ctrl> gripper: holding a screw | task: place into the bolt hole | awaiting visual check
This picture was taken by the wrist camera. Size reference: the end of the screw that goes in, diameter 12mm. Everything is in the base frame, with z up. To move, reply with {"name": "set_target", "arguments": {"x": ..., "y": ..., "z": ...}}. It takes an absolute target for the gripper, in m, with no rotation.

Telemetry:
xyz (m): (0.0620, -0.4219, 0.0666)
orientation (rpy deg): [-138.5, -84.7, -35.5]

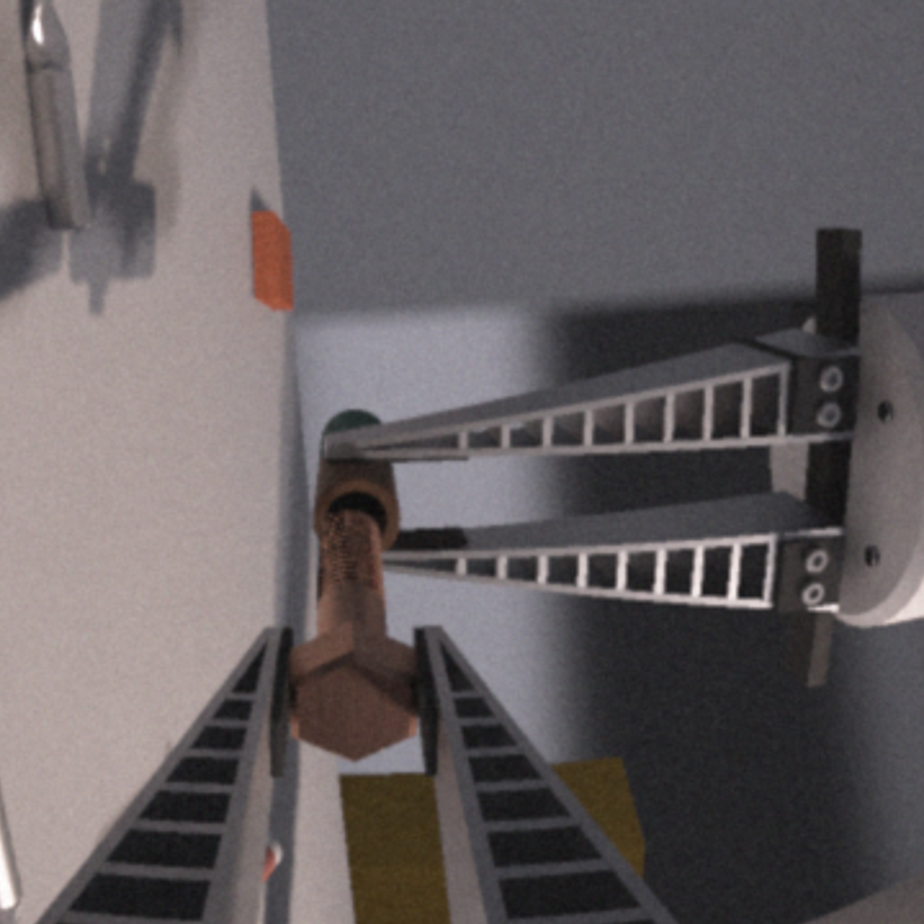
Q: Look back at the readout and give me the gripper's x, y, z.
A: (0.0620, -0.4219, 0.0666)
